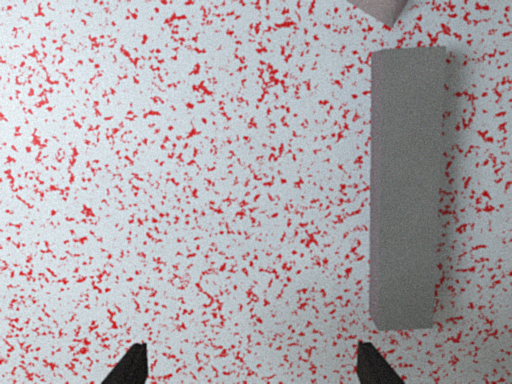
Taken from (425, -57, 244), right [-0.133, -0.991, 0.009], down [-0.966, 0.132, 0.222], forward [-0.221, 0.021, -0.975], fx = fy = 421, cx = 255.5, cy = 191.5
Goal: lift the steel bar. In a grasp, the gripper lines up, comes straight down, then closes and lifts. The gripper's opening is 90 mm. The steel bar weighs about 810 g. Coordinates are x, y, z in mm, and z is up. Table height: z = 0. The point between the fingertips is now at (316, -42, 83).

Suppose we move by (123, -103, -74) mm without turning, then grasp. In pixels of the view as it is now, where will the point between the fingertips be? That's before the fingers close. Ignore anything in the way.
(412, 47)

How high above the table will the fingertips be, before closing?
9 mm

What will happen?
It swings in the fingers, since they grip too far from its center of mass.
